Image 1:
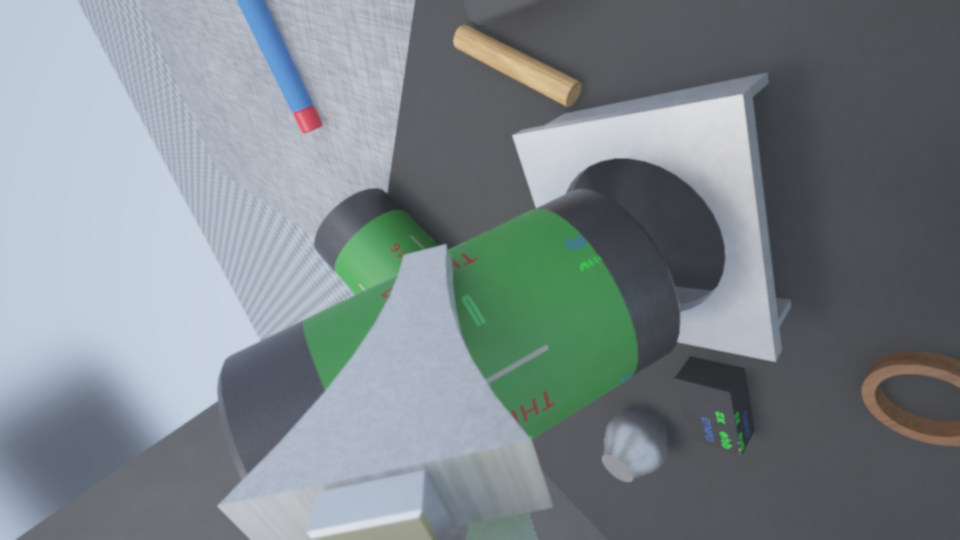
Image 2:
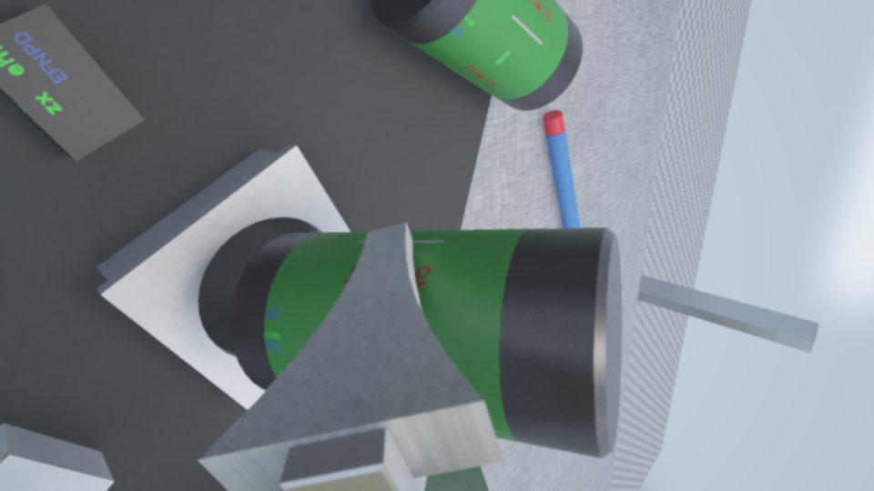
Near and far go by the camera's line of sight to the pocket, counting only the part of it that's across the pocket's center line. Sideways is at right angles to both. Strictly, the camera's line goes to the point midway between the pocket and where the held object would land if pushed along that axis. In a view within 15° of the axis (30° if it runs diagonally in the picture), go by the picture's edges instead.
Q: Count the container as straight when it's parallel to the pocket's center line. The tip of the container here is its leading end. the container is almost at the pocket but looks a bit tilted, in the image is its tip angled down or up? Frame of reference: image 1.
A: its tip is angled down.
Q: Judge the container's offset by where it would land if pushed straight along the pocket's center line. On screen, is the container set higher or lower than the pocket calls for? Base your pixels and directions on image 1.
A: lower
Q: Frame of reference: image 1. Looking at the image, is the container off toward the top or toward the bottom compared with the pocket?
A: It's off toward the bottom of the image.
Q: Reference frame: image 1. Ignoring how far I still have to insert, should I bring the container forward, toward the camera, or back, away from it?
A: I should bring it back.
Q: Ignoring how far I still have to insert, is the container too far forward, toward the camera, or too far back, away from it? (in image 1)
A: It's too far forward.
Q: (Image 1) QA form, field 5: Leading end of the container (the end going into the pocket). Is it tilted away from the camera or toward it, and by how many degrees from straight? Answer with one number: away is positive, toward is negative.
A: -15.2°
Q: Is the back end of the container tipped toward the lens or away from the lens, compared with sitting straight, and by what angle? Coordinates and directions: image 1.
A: Away from the lens, 15.2°
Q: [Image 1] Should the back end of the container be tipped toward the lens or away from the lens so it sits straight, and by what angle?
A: Toward the lens, 15.2°
